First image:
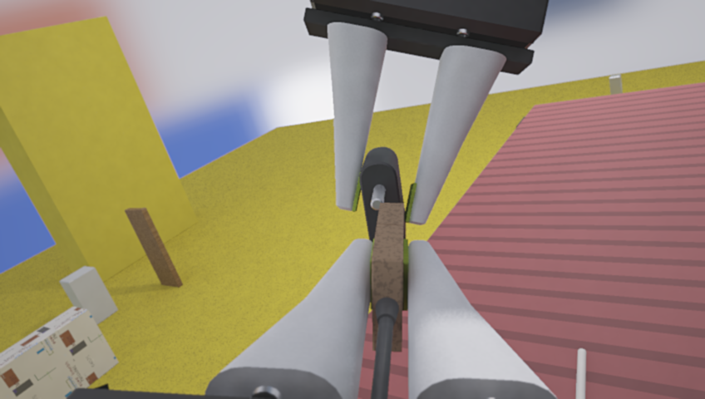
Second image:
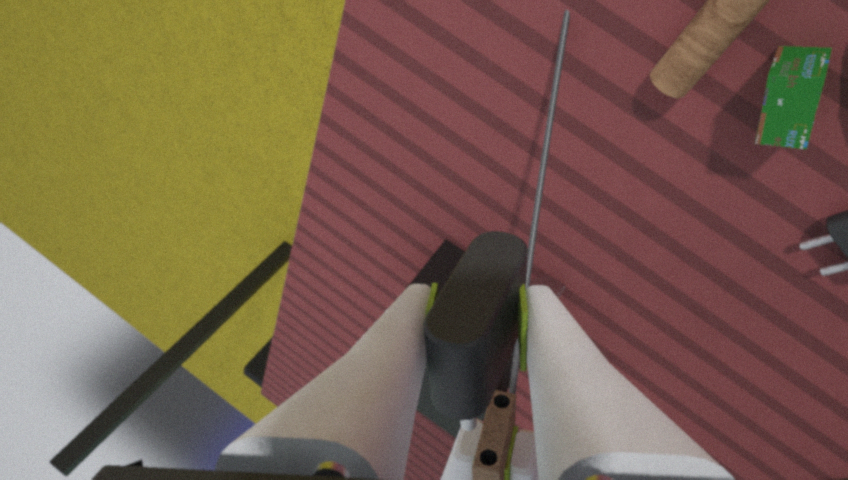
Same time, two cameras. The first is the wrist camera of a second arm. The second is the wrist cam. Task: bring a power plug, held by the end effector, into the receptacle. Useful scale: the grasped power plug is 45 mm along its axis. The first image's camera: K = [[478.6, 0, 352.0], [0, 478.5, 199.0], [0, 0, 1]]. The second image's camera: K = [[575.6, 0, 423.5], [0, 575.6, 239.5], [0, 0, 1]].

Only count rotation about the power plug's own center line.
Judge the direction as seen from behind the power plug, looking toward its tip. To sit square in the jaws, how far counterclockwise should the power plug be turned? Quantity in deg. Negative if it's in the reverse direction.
+19

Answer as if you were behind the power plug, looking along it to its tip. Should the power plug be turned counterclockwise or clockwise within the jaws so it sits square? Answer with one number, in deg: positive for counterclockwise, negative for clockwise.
+19

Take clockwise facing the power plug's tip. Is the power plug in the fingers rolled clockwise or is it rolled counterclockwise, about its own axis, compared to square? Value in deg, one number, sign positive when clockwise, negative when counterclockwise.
-19
